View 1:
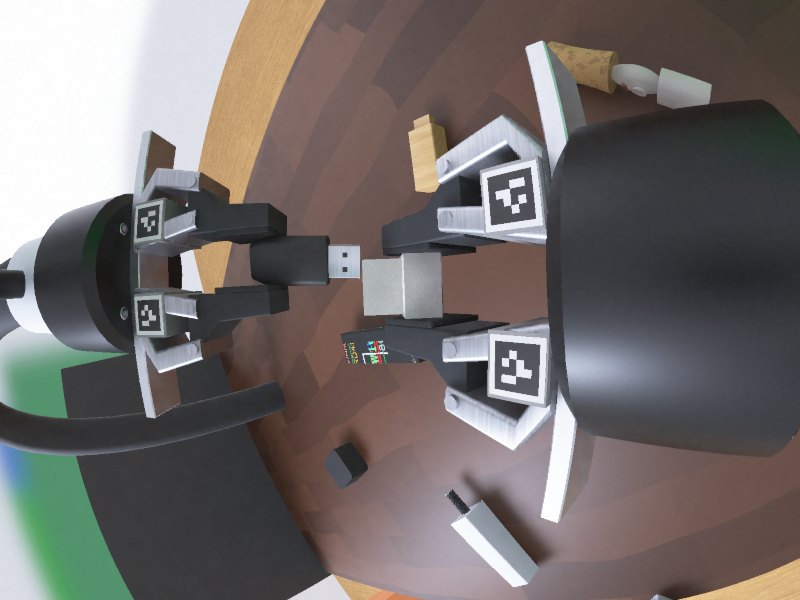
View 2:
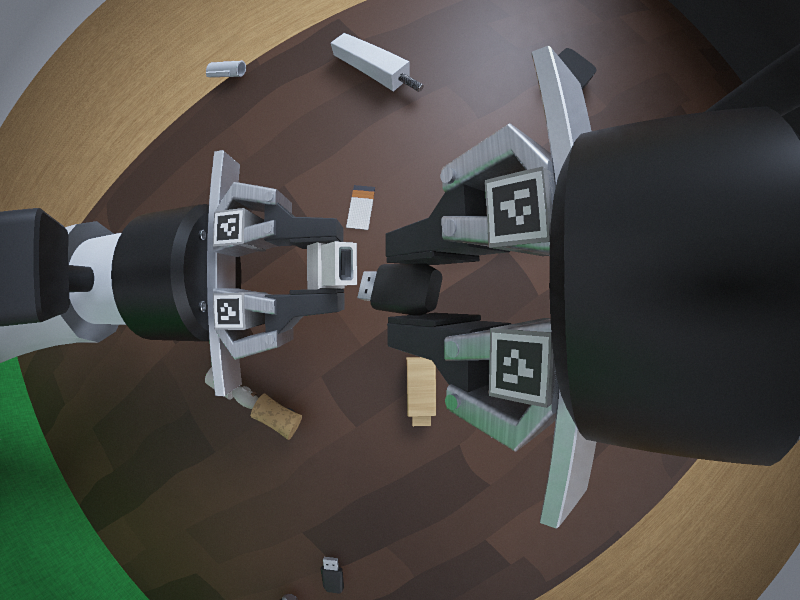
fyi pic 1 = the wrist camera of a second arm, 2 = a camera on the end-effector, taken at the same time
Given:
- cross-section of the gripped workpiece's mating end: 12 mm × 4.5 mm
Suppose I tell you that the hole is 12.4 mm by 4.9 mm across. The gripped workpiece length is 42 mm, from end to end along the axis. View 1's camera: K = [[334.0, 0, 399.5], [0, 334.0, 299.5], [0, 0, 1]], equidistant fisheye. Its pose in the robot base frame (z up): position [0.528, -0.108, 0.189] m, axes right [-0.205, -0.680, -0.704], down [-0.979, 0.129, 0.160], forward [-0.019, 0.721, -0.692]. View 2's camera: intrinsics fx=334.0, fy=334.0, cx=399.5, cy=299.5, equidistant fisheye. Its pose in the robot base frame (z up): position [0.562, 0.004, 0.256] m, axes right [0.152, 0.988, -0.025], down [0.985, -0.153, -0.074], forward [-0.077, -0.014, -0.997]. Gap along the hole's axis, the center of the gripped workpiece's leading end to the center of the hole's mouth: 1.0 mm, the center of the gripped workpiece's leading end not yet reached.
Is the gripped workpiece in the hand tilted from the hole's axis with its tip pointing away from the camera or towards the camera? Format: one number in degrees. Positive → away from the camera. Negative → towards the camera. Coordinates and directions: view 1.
0
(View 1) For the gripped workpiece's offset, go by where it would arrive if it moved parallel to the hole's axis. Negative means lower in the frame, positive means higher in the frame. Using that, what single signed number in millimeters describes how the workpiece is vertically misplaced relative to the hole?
+9 mm
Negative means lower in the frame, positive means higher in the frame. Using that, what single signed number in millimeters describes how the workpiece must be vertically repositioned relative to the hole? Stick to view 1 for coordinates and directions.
-9 mm
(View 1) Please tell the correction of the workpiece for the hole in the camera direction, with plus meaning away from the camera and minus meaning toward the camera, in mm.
-9 mm
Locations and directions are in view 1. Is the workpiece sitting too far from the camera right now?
Yes
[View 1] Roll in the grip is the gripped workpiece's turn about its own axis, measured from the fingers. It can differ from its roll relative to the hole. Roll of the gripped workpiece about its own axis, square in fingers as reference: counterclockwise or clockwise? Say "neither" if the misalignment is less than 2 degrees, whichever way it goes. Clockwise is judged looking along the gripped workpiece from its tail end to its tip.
Clockwise
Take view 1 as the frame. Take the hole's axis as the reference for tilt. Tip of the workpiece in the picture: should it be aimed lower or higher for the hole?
higher
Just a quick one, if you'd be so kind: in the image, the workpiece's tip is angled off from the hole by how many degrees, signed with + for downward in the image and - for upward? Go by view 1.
+3°
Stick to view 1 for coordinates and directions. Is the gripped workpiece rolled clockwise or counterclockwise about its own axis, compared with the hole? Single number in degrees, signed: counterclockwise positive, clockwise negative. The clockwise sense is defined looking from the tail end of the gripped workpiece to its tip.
-16
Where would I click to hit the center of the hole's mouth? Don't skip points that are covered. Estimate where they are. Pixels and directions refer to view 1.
[363, 287]
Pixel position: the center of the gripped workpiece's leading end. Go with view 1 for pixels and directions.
[361, 261]
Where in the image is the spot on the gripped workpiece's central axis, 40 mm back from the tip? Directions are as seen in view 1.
[258, 261]
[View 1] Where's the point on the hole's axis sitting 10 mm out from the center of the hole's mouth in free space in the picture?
[334, 288]
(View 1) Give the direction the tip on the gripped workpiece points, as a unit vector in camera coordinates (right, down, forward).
[1.00, 0.02, 0.06]
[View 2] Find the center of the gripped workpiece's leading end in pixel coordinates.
[364, 286]
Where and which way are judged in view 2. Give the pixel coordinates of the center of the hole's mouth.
[346, 263]
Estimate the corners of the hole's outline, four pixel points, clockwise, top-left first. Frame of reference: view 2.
[340, 248], [350, 249], [351, 277], [341, 277]
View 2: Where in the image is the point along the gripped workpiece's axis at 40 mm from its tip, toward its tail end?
[429, 290]
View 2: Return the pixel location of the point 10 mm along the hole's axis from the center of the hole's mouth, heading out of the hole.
[358, 261]
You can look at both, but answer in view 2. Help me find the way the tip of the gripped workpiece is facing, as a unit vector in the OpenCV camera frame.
[-0.64, -0.07, 0.76]
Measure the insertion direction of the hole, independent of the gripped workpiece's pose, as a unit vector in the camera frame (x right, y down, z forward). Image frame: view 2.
[-0.64, -0.01, 0.77]
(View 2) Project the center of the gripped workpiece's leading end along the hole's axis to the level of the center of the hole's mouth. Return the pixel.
[362, 286]
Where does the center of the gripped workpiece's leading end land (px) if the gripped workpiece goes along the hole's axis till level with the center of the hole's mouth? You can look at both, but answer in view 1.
[363, 261]
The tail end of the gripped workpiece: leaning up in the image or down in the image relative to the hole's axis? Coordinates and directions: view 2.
Down
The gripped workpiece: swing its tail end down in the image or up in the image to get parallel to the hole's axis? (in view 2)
Up
